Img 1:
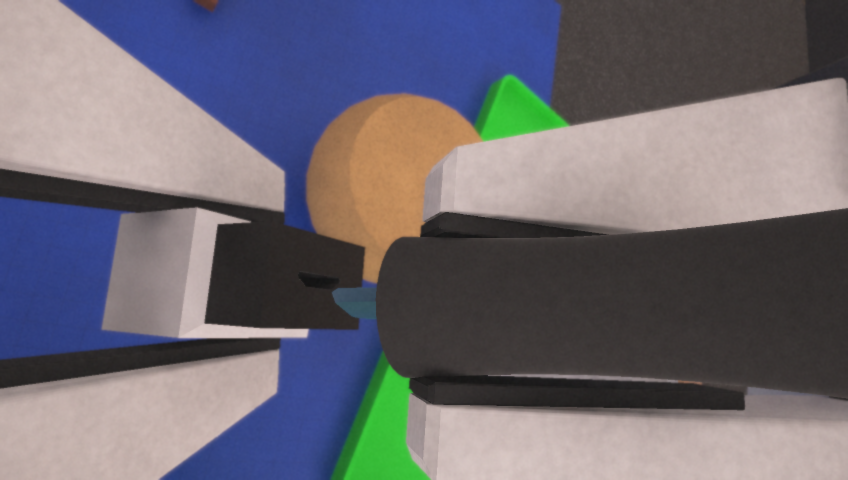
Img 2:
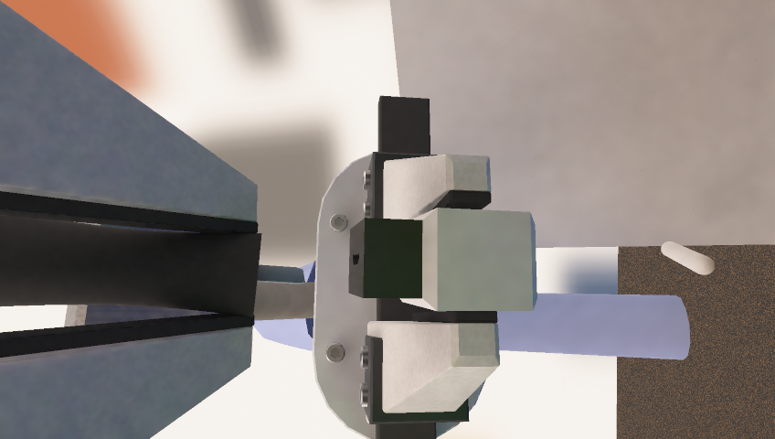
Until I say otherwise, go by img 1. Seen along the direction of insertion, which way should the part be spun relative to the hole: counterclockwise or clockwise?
It should be spun counterclockwise.
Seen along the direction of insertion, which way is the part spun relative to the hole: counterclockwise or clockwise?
It's spun clockwise.
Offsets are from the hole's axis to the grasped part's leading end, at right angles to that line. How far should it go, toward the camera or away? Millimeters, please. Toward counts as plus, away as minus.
-5 mm
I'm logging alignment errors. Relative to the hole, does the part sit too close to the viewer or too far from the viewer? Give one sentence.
It sits too close to the viewer.
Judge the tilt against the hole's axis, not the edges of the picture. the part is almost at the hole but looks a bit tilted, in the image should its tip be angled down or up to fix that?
its tip should be angled up.
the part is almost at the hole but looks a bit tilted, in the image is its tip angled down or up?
its tip is angled down.
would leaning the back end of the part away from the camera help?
no
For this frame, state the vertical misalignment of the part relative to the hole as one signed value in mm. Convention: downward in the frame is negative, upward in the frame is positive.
-2 mm
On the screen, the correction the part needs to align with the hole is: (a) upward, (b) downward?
(a) upward
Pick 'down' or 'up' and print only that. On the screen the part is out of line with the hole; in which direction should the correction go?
up
